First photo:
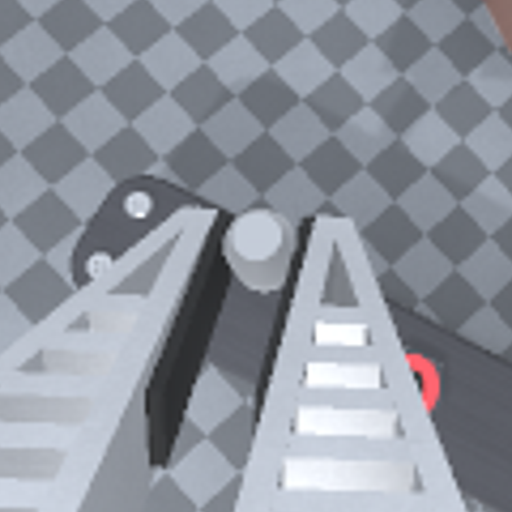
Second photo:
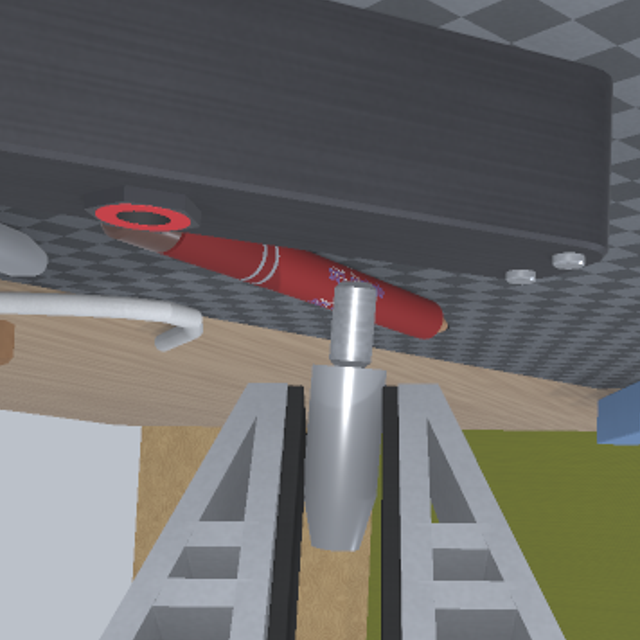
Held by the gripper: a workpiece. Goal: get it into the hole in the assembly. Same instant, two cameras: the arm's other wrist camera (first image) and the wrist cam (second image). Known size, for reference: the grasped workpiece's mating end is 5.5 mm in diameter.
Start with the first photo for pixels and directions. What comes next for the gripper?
Swing the workpiece's tail end 3° left and 7° down in the image, pivoting on its leading end. Shift the workpiece 22.8 mm right and 19.4 mm down in the image. Then push it straight in.
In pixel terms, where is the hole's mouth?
(406, 386)
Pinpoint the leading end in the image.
(269, 268)
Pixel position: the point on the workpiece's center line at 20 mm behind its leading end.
(263, 251)
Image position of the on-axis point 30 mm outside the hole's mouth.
(412, 410)
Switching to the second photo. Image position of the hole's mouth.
(143, 218)
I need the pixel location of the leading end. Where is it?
(356, 282)
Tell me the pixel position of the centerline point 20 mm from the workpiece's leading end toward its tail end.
(344, 436)
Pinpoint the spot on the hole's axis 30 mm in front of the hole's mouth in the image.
(127, 483)
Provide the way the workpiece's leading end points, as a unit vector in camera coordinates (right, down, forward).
[0.08, -1.00, -0.05]
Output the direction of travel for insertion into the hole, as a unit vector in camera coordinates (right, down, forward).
[0.05, -1.00, 0.07]
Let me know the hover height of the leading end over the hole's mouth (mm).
2.5
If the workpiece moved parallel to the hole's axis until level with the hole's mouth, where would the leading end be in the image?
(357, 263)
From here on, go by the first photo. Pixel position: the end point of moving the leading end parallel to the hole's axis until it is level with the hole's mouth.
(271, 268)
